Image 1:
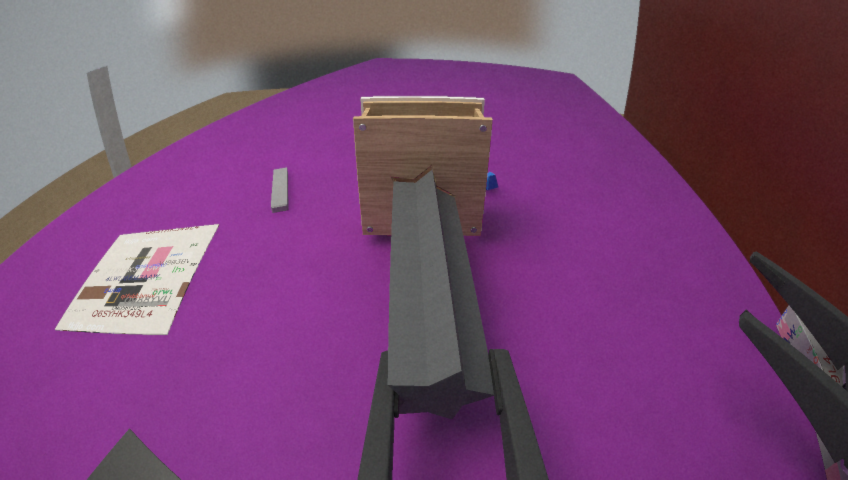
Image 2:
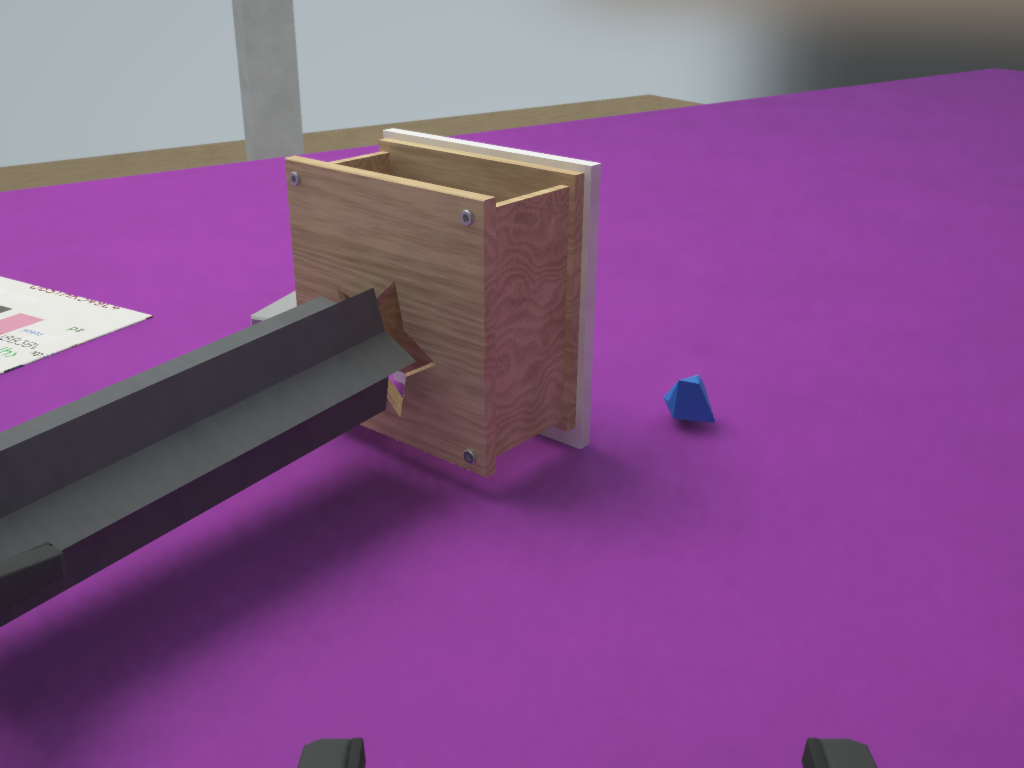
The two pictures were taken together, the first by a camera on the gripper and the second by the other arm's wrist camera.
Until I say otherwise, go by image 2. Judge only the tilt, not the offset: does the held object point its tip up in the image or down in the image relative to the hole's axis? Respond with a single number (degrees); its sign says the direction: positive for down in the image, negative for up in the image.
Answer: -4
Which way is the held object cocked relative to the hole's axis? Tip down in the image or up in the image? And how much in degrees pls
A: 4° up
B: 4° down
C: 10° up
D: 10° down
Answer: A
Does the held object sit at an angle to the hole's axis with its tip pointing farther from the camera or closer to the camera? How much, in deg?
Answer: 1° farther
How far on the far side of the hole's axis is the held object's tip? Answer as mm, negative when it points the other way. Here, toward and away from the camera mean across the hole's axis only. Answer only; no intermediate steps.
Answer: -1.8
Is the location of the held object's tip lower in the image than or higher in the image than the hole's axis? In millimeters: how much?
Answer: 1.8 mm higher
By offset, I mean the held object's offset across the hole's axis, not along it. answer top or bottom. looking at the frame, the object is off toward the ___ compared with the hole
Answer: top
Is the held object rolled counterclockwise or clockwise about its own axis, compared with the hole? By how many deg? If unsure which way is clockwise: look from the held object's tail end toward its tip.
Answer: 0°
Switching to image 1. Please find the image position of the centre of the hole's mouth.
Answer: [420, 195]
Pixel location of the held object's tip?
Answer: [421, 198]
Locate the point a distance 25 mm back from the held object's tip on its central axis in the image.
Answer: [423, 221]
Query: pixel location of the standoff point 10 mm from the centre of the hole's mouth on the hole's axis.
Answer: [420, 203]
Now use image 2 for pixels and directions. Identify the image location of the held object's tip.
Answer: [364, 345]
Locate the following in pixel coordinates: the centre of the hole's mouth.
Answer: [381, 345]
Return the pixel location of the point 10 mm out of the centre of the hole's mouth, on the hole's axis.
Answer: [356, 354]
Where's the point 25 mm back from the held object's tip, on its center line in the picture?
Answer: [301, 376]
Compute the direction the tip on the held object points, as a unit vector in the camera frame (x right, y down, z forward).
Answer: [0.60, -0.37, 0.71]
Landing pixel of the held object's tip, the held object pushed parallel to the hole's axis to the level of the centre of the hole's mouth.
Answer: [382, 338]
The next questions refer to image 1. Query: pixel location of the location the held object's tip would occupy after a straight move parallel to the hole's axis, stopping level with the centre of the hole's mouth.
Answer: [421, 192]
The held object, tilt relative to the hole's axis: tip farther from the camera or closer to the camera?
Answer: Closer
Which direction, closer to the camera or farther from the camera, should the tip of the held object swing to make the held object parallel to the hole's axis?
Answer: Farther
